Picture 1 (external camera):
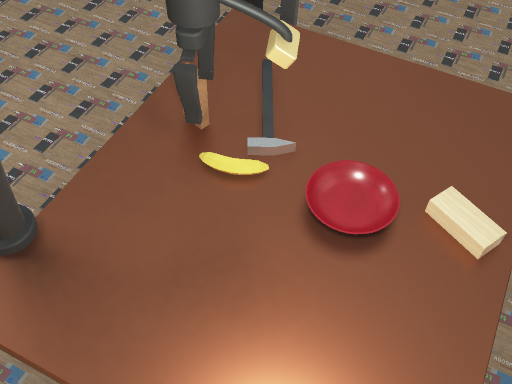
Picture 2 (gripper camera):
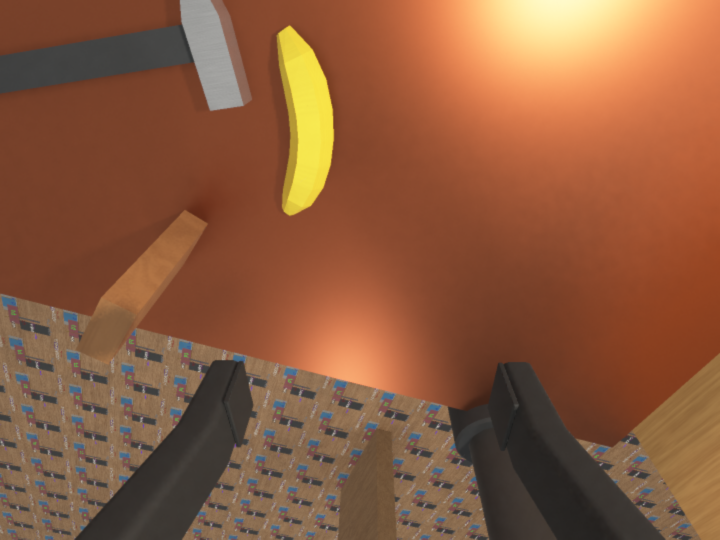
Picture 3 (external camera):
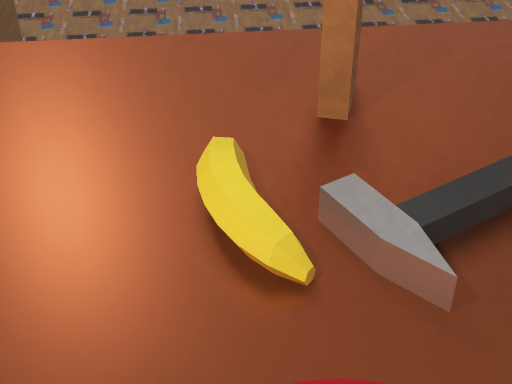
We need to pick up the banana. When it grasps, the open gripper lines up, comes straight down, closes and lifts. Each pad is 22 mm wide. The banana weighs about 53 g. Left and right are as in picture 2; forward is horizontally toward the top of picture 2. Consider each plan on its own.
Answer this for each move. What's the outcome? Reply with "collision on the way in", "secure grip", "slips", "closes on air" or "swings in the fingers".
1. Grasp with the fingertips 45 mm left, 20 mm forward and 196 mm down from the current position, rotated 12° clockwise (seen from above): secure grip
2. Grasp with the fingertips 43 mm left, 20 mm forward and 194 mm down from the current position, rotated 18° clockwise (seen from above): secure grip
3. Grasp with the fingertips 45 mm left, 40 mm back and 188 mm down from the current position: closes on air
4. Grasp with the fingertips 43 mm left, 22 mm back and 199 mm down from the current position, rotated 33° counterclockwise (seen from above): slips
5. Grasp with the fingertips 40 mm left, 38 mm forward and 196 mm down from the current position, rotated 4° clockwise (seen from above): secure grip
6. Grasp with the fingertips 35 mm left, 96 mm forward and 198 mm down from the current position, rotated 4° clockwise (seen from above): collision on the way in
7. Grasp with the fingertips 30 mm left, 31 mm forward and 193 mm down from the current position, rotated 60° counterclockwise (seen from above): collision on the way in
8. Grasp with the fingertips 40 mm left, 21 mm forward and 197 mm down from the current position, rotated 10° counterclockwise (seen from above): secure grip
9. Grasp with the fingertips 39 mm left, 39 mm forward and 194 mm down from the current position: secure grip
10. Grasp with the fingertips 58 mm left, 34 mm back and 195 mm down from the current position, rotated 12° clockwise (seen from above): slips
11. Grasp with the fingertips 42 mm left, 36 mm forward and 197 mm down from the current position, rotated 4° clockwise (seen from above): secure grip
